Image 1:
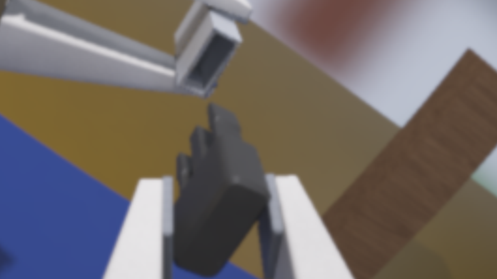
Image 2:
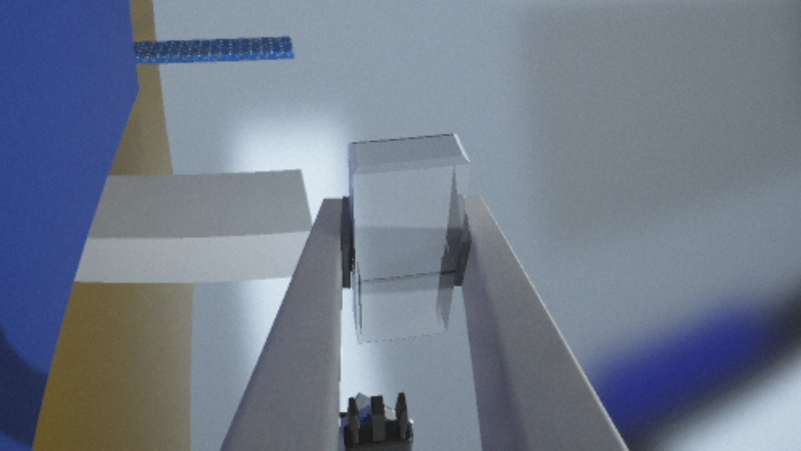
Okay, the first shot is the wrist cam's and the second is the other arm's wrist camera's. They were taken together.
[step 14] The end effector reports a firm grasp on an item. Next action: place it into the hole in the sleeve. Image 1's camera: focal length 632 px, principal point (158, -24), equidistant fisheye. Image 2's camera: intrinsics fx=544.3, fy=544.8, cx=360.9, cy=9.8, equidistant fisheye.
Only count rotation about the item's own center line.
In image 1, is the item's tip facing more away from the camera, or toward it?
Away
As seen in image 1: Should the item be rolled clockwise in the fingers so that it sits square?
No
